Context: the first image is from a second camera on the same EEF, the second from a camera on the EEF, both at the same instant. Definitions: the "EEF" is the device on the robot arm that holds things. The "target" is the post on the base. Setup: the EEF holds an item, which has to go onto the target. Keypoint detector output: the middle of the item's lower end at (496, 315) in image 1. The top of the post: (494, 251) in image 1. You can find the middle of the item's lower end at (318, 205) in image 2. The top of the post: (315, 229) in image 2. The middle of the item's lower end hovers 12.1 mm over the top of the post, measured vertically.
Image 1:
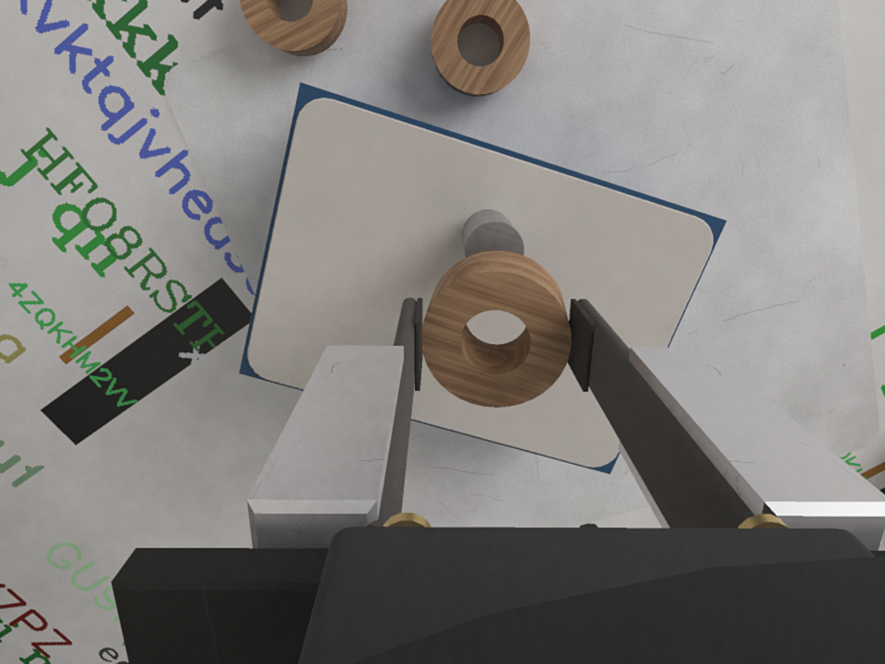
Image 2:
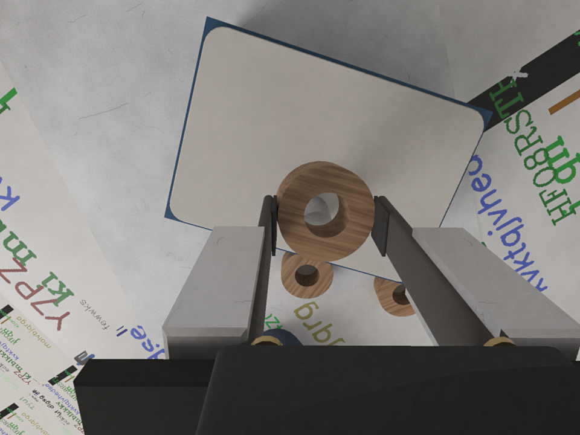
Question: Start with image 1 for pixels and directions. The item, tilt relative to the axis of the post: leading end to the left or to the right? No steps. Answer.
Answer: right

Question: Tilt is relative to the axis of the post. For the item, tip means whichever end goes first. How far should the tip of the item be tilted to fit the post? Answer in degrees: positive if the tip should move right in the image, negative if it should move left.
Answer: -6°

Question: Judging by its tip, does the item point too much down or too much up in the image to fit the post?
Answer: up

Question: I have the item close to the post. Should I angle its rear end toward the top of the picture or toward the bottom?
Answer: Top

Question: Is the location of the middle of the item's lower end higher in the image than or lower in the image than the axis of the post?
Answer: lower

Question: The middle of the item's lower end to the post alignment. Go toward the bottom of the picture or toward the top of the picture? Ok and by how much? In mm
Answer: up, 15 mm
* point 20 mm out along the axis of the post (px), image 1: (501, 267)
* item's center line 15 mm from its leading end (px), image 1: (495, 338)
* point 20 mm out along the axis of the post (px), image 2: (318, 246)
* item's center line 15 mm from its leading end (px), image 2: (325, 213)
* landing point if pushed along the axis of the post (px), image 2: (316, 197)
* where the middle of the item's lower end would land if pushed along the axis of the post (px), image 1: (492, 303)
